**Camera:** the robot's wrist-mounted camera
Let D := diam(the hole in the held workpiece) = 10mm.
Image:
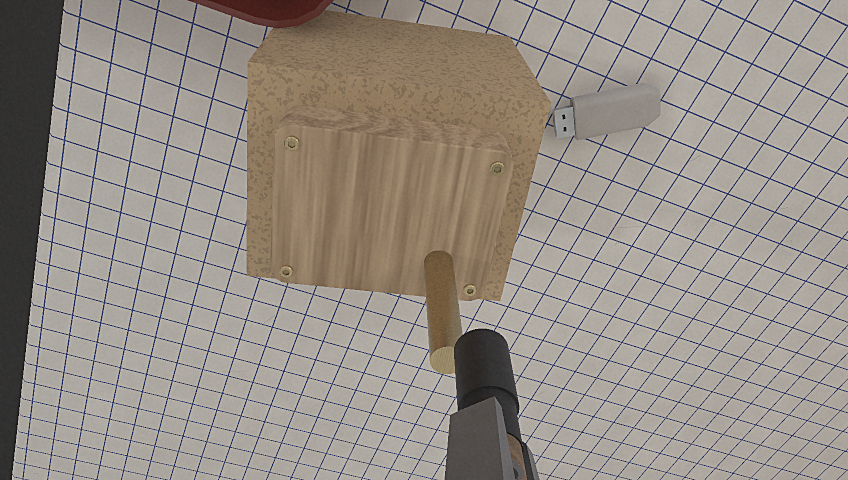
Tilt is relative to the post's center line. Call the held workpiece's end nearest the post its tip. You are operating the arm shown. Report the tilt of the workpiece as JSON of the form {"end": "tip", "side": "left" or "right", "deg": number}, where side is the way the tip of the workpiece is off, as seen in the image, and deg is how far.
{"end": "tip", "side": "right", "deg": 1.6}
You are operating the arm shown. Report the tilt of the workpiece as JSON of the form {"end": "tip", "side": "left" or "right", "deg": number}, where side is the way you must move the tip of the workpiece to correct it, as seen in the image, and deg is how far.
{"end": "tip", "side": "left", "deg": 1.6}
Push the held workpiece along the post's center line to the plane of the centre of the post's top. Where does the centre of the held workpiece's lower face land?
(480, 346)
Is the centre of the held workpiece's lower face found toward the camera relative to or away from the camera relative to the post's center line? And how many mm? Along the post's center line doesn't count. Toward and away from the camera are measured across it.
Toward, 3.3 mm
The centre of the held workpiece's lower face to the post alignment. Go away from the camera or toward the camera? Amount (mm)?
Away, 3.3 mm
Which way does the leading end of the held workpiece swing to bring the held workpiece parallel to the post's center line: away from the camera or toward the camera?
Toward
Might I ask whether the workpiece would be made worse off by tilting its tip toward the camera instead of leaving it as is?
No
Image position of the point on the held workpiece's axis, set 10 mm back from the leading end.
(484, 375)
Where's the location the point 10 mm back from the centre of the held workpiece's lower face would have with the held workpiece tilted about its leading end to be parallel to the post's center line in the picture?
(485, 376)
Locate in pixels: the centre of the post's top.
(447, 360)
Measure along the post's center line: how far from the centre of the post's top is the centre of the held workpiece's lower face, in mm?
1.2 mm
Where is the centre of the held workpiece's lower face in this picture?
(481, 349)
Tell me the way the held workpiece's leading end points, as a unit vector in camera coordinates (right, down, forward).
[0.00, -0.48, 0.88]
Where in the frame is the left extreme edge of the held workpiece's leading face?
(453, 352)
